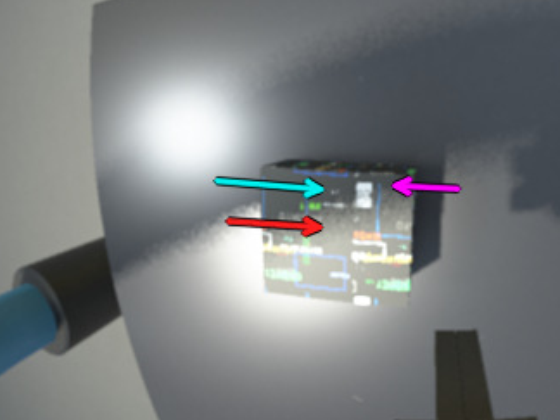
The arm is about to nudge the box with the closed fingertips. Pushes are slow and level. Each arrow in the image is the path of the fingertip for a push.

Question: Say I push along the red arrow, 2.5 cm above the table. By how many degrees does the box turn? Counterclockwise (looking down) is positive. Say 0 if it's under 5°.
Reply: 0
